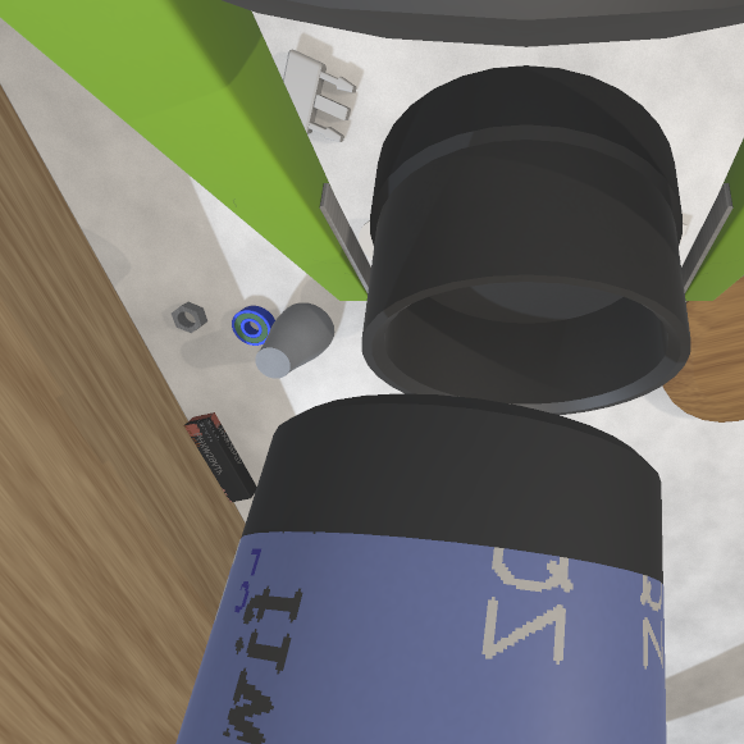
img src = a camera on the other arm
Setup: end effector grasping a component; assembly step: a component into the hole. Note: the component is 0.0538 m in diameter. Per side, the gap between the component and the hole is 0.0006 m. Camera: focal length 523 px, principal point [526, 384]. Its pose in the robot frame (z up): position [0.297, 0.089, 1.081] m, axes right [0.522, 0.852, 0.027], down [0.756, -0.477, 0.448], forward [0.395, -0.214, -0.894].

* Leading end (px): [472, 463]
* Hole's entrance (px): [526, 365]
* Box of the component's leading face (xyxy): [294, 393, 645, 503]
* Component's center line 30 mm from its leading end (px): [439, 699]
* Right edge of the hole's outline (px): [663, 368]
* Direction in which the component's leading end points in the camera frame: [0.09, -0.90, 0.42]
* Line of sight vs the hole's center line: 66°
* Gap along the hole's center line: 24 mm
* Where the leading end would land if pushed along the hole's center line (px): [478, 319]
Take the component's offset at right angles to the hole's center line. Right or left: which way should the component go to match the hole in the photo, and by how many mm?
Right, 9 mm
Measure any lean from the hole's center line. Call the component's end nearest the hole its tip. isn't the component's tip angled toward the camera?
no
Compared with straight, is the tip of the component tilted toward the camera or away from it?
The tip is tilted 2° away from the camera.
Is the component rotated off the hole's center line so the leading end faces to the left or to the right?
Right
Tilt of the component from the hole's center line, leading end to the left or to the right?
Right
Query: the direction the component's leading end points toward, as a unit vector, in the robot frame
[-0.47, 0.42, -0.78]
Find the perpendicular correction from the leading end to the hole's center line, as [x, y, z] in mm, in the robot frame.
[16.0, -0.2, -11.8]
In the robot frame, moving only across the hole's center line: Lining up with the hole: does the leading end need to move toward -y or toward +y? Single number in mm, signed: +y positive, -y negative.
0
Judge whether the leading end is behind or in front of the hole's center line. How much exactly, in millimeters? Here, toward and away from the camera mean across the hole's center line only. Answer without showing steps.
In front, 18 mm
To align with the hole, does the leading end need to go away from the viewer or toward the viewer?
Away
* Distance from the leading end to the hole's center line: 20 mm
